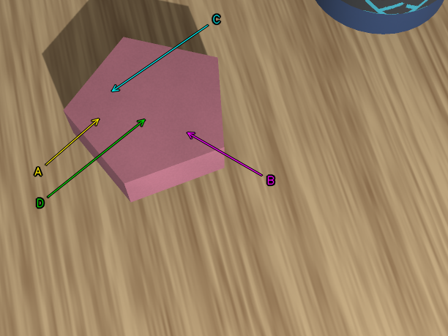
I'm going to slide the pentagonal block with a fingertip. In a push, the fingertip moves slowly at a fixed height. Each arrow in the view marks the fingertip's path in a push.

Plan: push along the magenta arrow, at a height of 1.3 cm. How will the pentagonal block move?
It slides along with almost no turn.

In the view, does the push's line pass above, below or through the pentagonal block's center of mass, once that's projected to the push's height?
Through it

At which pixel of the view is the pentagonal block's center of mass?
(153, 116)

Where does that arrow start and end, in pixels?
From (261, 175) to (187, 132)
